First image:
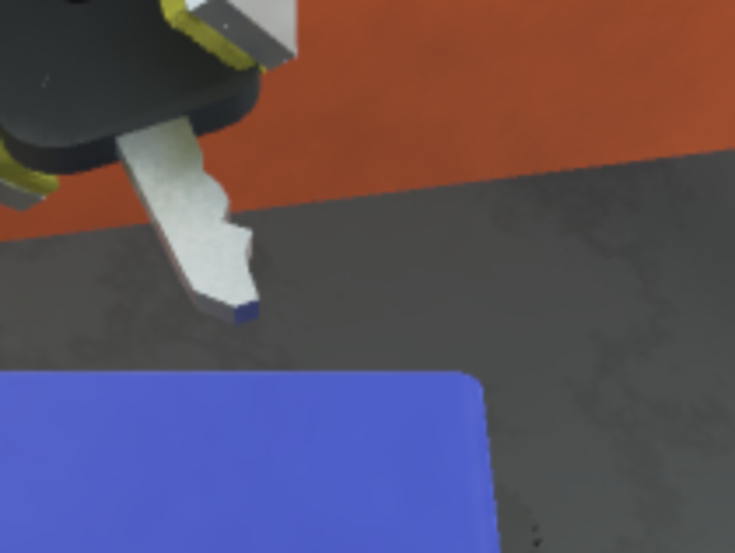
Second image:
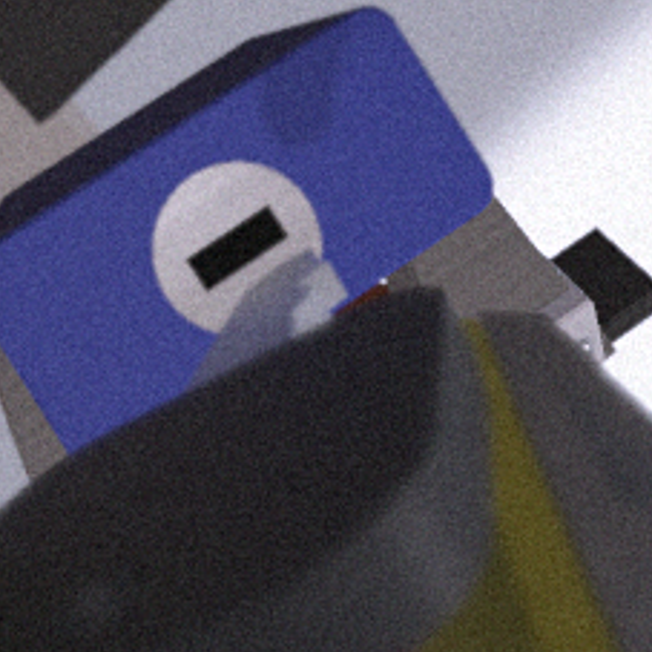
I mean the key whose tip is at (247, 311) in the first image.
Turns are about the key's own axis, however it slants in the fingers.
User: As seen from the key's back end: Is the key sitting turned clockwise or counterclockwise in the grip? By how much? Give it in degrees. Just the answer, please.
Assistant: 31° counterclockwise
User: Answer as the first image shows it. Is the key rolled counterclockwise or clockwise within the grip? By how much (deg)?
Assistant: 31° clockwise
